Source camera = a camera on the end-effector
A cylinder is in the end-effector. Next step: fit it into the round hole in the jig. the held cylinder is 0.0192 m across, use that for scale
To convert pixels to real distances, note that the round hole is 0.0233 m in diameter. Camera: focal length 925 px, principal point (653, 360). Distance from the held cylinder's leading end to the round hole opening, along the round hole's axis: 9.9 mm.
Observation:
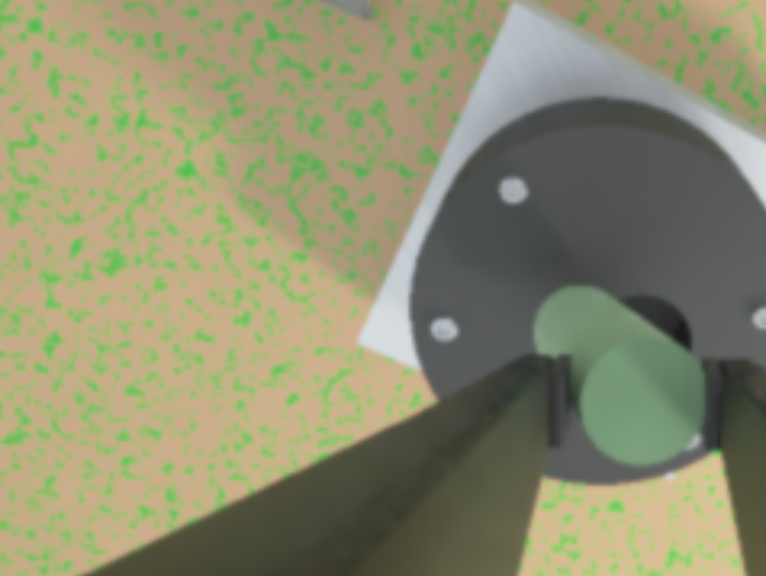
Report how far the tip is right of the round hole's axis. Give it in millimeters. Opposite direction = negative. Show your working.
Tip at (579, 331), round hole at (640, 343)
Gap along the axis ≈ 9.9 mm
Pushed straight in, it lands at (579, 313)
Its miss has a component of 58.0 px left
Scale that way ≈ 4.52 px/mm
Offset = 58.0 / 4.52 = 12.8 mm
Answer: -12.8
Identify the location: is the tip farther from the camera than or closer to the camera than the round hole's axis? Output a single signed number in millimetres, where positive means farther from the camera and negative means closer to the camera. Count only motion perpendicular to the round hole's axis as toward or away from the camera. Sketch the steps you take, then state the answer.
Tip at (579, 331), round hole at (640, 343)
Gap along the axis ≈ 9.9 mm
Pushed straight in, it lands at (579, 313)
Its miss has a component of 35.4 px closer to the camera
Scale that way ≈ 4.15 px/mm
Offset = 35.4 / 4.15 = 8.5 mm
Answer: -8.5
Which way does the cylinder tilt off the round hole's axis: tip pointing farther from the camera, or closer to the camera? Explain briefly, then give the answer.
Tip at (579, 331)
50 mm back along its center line: (629, 384)
If it were straight, that would be at (581, 454)
The difference has a component of 59.2 px closer to the camera
At about 5.5 px/mm, that's 59.2 / 5.5 = 10.8 mm
Its back end leans asin(10.8 / 50) = 12° that way, so its tip points farther from the camera
Answer: farther
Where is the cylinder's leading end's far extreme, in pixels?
(585, 375)
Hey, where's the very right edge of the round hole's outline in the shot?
(692, 339)
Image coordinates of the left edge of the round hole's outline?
(588, 348)
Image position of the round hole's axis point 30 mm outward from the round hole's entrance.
(650, 406)
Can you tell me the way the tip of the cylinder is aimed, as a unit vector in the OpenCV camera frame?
[-0.23, -0.20, 0.95]
